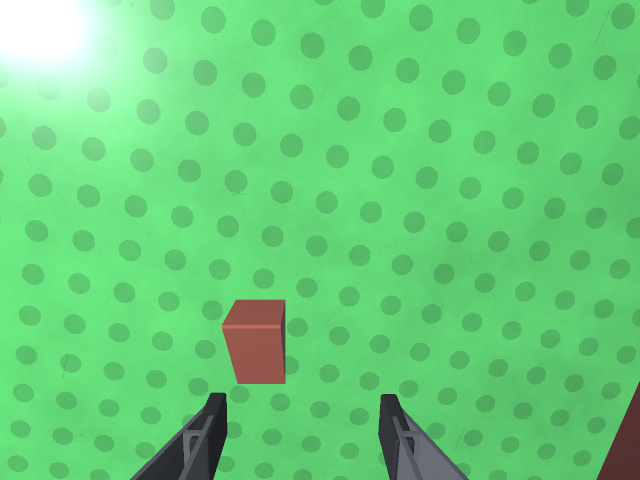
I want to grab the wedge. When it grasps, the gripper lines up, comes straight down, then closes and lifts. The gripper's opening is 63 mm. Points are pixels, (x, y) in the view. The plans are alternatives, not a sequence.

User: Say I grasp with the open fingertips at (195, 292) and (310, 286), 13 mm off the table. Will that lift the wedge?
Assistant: No

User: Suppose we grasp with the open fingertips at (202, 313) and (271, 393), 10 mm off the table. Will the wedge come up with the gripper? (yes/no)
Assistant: no

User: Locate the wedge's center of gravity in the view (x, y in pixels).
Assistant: (258, 339)

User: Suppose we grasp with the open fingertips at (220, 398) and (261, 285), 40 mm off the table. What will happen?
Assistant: The fingers miss it, and close on air.

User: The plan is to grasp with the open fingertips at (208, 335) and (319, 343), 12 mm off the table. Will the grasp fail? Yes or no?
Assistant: No

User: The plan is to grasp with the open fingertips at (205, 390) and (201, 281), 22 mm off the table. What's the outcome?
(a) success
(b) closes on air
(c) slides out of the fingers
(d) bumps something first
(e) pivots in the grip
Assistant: b

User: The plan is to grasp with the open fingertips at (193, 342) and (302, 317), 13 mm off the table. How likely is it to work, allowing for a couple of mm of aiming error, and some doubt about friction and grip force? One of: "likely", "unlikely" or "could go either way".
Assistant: likely
